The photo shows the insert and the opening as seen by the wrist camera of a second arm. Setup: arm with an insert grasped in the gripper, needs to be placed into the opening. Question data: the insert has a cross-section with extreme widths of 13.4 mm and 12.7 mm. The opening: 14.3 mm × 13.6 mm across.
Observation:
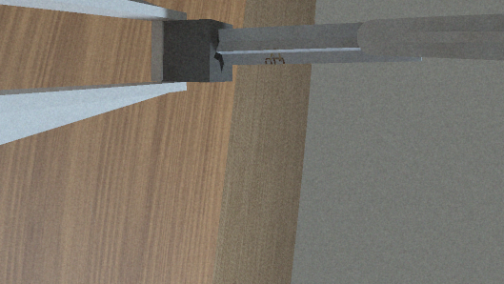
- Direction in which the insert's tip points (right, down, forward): [-0.93, 0.02, 0.37]
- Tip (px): (223, 45)
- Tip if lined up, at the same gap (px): (223, 51)
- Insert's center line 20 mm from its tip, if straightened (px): (276, 45)
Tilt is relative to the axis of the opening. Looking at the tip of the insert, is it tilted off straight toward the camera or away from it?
Away
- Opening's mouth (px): (221, 51)
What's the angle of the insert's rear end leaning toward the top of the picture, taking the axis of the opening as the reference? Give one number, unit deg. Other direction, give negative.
1
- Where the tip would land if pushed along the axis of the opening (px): (222, 45)
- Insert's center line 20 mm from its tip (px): (276, 43)
